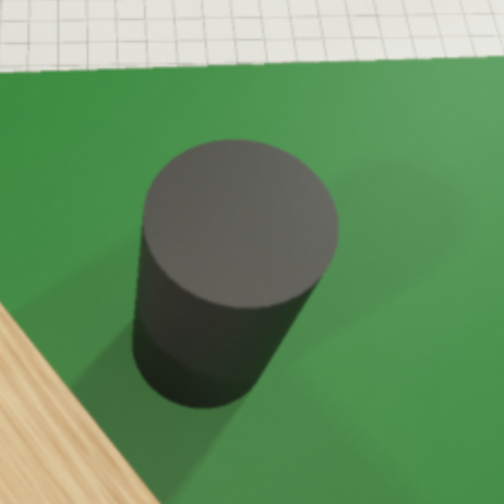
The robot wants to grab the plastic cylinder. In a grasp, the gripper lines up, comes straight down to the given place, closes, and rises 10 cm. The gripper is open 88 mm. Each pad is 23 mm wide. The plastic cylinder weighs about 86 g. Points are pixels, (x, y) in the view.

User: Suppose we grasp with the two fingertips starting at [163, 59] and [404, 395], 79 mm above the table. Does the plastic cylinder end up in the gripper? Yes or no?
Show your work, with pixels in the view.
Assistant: Way in: clear.
Between the pads: nothing. They close 8 mm short of it.
Answer: No
